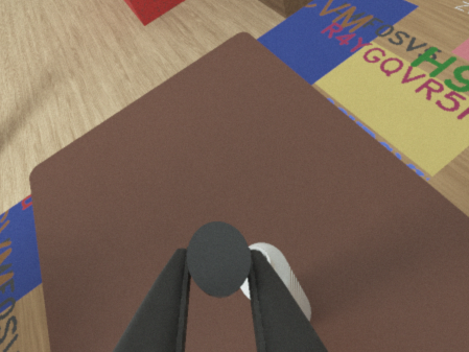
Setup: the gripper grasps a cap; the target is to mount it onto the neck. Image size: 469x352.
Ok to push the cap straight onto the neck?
No. Tilt the cap's back end 15.1° left and 8.6° up in the image, pivoting on its leading end. Shift the cap 4.5 mm right and 8.4 mm up in the image. Then guide it straight on.
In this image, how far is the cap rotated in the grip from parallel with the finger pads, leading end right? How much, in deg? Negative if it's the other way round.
0.0
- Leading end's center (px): (218,263)
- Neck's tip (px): (255,262)
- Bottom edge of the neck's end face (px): (257,281)
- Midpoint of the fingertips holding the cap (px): (218,258)
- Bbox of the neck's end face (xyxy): [240, 245, 270, 281]
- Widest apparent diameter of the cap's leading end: 66 px
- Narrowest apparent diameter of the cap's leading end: 55 px
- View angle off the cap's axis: 5.1°
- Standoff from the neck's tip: 37.3 mm
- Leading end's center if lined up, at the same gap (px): (230,230)
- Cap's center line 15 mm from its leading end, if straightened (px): (203,248)
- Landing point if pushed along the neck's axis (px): (246,290)
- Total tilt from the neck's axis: 17.5°
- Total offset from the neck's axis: 9.6 mm
